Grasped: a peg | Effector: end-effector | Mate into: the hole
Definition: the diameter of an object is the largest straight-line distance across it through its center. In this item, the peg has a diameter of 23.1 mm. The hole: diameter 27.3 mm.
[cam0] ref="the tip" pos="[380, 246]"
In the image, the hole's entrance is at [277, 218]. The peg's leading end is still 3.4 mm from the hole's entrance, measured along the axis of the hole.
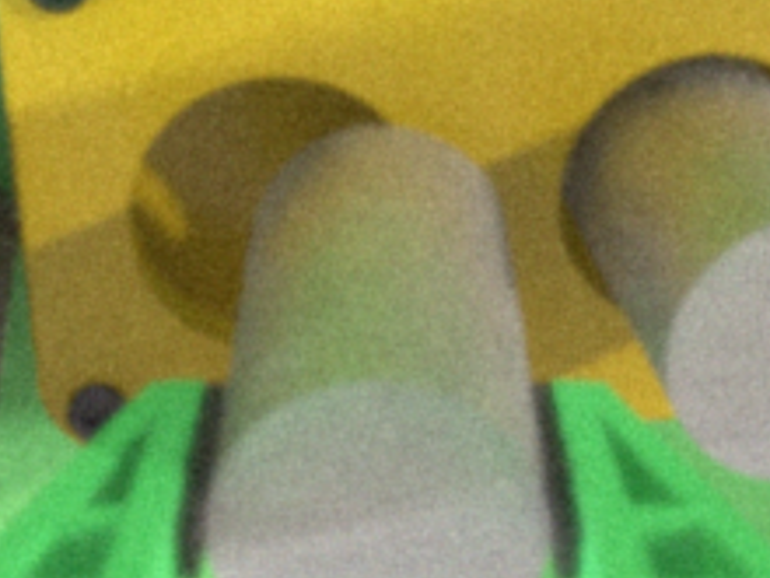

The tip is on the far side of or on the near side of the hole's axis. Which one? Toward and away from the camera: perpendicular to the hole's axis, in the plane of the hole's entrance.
Far side
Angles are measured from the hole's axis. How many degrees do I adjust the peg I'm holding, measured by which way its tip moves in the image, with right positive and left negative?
-6.1°
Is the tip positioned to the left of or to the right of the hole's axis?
Right
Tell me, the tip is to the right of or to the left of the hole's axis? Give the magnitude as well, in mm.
Right, 8.6 mm
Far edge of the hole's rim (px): [306, 349]
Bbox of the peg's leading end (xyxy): [253, 126, 506, 359]
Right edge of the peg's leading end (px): [506, 225]
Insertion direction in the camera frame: [-0.10, -0.41, 0.90]
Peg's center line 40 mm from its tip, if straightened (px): [438, 467]
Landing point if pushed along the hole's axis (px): [376, 231]
